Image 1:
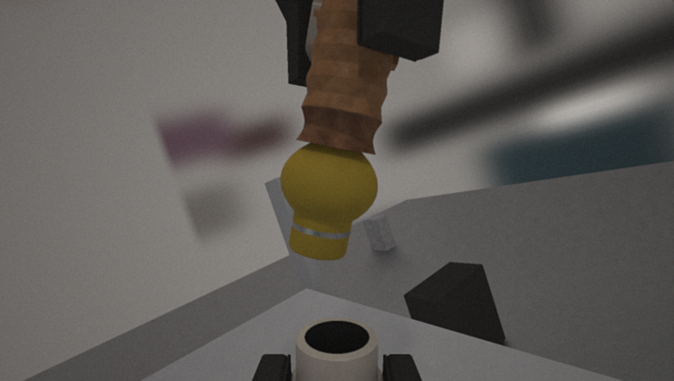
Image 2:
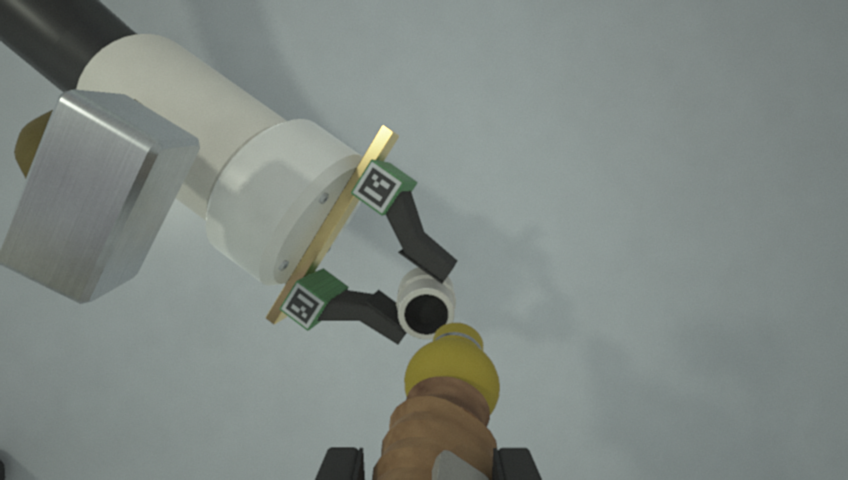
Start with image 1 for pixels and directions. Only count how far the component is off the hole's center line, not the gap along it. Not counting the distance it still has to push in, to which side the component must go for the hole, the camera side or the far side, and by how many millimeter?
To the camera side, 10 mm.
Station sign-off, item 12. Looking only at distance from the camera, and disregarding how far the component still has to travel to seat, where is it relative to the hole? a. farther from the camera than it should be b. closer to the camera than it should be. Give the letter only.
a
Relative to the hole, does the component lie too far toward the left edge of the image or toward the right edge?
It lies too far toward the left edge.
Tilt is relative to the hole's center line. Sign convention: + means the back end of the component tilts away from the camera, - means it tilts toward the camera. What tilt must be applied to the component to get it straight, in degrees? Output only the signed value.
+6
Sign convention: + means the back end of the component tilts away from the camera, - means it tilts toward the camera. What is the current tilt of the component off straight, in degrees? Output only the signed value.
-6
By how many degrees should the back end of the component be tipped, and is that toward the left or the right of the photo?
10°, toward the left.
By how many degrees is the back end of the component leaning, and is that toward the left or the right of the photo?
10°, toward the right.
